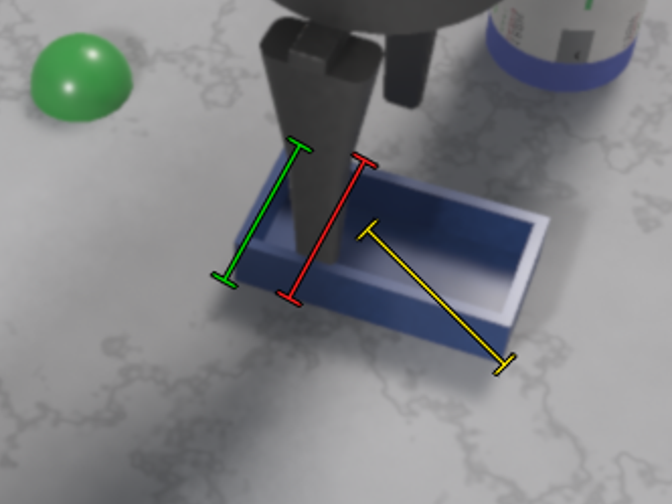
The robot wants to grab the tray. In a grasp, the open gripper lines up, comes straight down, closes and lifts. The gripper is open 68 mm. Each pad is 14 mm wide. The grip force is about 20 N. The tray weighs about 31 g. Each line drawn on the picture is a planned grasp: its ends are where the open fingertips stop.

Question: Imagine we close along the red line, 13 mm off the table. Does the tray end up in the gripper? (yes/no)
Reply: yes
